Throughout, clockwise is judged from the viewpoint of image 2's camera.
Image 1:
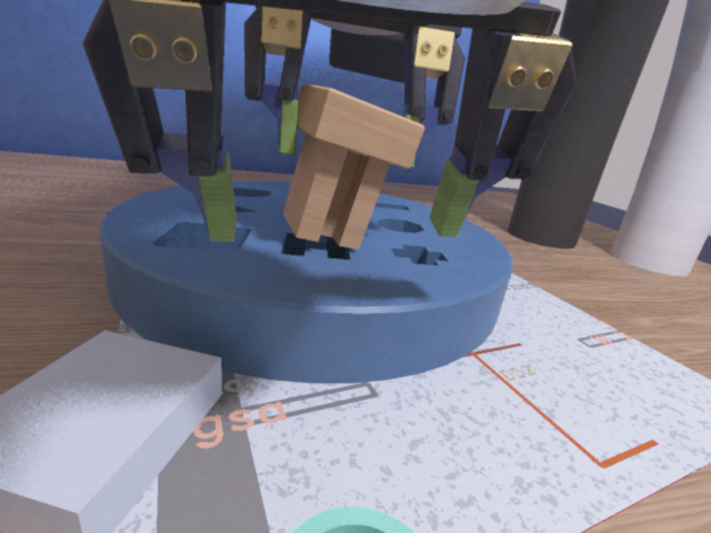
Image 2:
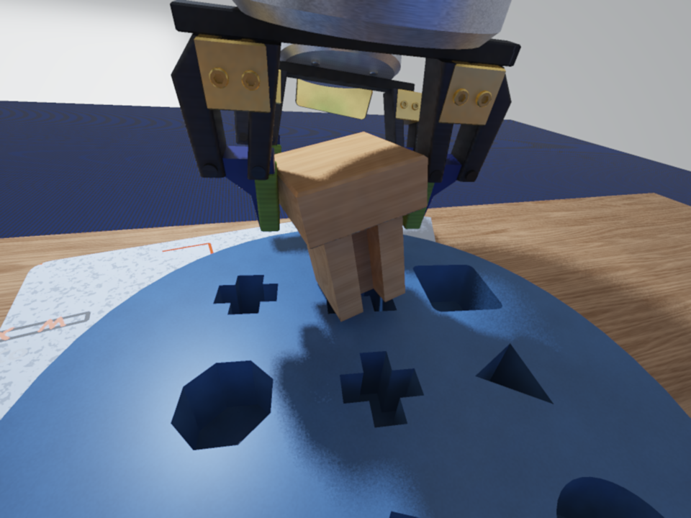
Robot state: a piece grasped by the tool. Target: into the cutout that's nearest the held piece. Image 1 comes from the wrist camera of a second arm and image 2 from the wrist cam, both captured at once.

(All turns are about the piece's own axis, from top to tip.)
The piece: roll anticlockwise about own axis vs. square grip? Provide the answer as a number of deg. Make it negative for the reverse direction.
14.7
